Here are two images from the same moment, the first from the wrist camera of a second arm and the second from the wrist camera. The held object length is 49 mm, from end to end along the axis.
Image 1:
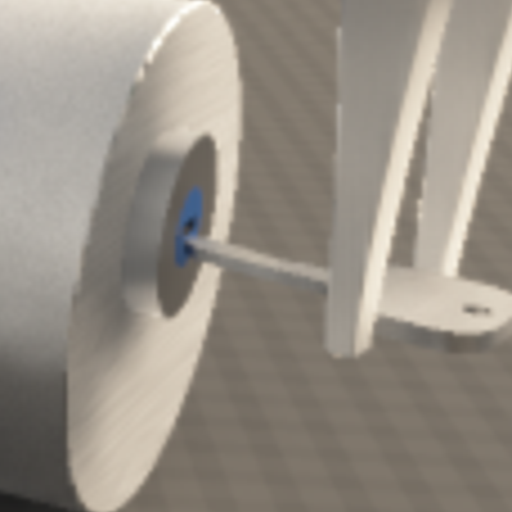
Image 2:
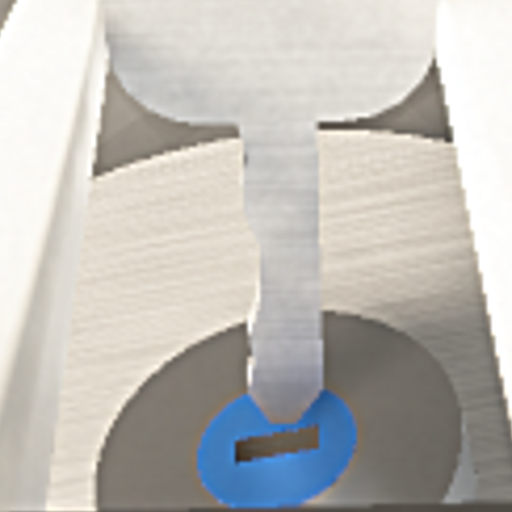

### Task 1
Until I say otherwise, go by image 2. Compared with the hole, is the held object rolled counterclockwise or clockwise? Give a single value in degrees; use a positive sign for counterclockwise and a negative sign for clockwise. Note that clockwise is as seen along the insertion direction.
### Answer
-0.1
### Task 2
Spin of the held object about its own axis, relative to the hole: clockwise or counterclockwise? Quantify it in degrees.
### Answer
clockwise, 0.1°
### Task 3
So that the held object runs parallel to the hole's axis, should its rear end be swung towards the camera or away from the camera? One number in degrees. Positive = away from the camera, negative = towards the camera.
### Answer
2.1
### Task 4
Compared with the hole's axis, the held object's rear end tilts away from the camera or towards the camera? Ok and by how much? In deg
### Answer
towards, 2.1°
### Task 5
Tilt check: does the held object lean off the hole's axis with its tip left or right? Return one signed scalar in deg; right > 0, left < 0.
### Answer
-10.4
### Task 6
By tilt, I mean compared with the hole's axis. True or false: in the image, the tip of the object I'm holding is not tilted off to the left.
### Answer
False
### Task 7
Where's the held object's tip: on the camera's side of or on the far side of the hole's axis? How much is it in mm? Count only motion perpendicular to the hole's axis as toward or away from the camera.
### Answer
far side, 2.4 mm
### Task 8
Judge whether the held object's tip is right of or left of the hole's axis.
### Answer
right
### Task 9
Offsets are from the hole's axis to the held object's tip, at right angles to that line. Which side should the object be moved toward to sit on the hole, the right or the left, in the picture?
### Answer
left
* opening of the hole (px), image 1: (188, 227)
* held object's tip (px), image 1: (187, 244)
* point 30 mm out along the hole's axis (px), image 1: (389, 266)
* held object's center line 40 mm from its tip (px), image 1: (443, 312)
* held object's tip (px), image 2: (283, 413)
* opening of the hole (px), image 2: (276, 444)
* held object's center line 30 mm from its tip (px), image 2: (272, 61)
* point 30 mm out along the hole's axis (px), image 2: (186, 94)
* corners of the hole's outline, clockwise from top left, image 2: (234, 440), (318, 425), (319, 448), (234, 464)
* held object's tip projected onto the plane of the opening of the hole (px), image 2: (283, 417)
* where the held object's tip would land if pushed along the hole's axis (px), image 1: (185, 244)
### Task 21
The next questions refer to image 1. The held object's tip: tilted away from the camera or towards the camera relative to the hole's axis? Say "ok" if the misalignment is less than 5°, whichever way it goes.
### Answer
away
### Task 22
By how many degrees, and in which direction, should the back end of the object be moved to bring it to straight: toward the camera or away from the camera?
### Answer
10.1°, away from the camera
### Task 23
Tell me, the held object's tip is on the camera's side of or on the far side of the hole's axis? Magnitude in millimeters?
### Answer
far side, 0.2 mm
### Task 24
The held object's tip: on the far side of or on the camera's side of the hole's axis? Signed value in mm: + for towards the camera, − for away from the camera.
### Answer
-0.2
